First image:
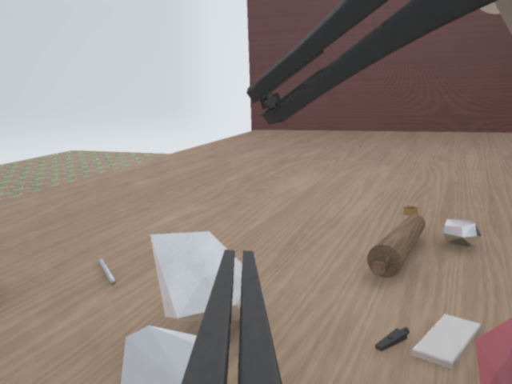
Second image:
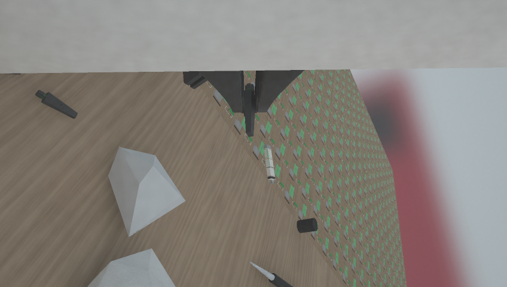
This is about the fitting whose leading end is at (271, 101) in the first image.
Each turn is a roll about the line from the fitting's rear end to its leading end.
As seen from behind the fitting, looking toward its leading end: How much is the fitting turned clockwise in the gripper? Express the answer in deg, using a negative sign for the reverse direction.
-17

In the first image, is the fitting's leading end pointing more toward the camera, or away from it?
toward
